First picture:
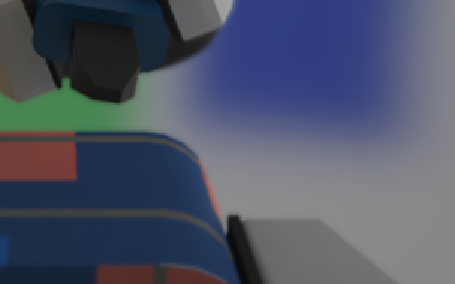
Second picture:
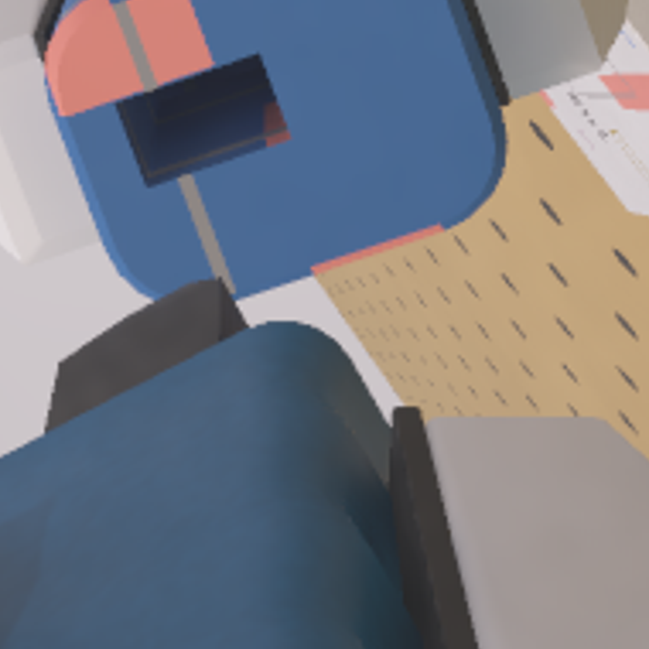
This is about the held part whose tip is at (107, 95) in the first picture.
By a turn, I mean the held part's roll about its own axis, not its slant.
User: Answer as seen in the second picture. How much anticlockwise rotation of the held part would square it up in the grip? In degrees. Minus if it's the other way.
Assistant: -30
